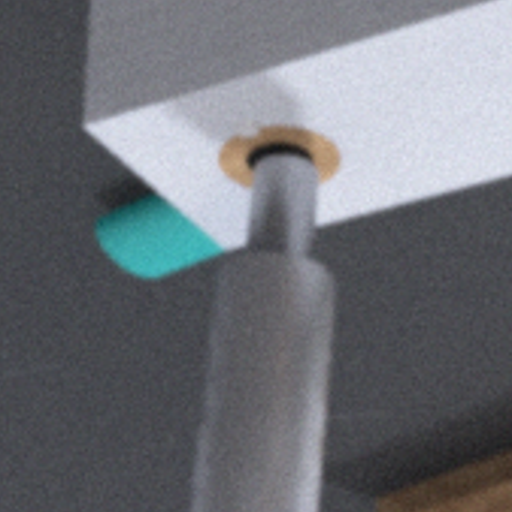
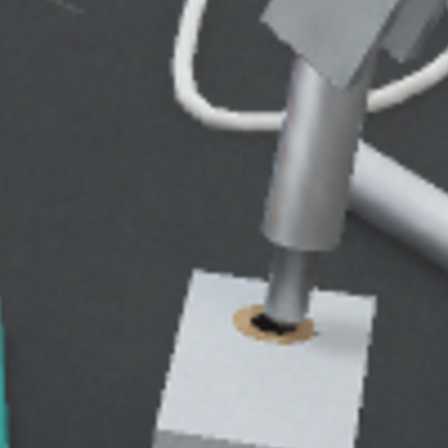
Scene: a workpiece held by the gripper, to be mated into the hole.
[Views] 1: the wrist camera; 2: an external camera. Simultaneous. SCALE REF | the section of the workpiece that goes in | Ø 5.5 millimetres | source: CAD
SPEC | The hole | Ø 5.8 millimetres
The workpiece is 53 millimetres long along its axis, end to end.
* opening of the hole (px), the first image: (279, 160)
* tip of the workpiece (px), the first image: (287, 165)
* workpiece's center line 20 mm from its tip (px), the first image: (266, 382)
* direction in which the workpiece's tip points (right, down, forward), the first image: [0.04, -0.90, 0.44]
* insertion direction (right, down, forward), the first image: [-0.05, -0.90, 0.43]
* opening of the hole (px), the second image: (274, 324)
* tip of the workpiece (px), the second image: (283, 319)
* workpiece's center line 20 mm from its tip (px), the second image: (313, 167)
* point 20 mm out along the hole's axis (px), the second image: (296, 177)
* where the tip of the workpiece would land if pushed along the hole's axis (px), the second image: (282, 330)
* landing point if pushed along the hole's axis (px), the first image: (287, 150)
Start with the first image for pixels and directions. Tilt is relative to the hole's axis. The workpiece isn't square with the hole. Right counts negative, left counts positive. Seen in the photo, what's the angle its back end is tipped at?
5°
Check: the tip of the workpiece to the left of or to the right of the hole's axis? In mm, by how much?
0.6 mm right
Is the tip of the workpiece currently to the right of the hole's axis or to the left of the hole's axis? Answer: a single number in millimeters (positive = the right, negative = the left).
0.6
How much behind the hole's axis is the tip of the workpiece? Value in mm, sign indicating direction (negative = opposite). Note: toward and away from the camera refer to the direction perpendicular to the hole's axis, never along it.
-1.6
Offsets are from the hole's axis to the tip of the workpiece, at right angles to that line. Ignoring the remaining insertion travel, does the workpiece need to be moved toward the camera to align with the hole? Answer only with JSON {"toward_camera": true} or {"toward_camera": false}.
{"toward_camera": false}
